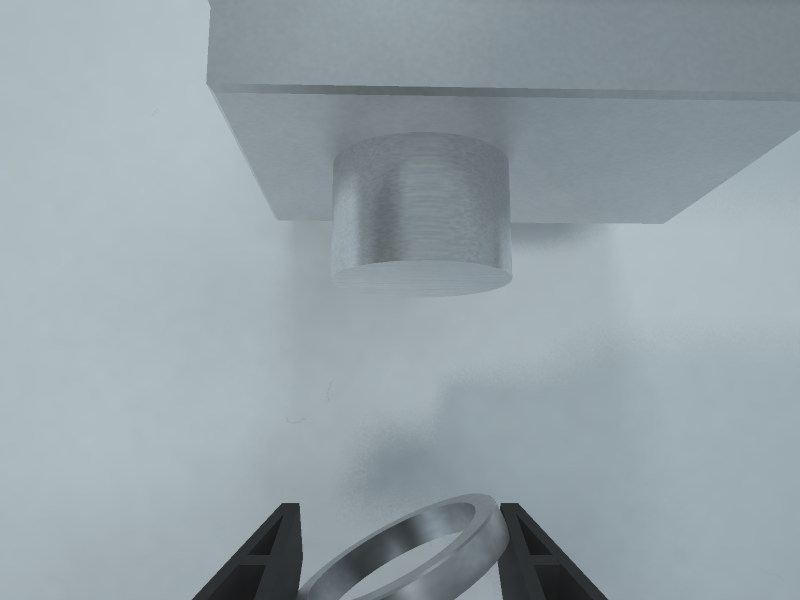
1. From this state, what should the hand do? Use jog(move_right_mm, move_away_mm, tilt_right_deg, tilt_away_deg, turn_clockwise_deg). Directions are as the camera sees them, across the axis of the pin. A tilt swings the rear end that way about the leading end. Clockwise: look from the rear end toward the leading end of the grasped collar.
jog(4.2, -5.6, -27, -6, 0)
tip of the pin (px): [421, 281]
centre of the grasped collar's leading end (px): [391, 550]
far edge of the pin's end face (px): [419, 297]
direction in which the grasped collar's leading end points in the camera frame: [-0.45, -0.89, 0.07]
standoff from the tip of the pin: 38 mm
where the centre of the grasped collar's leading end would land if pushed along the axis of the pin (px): [392, 288]
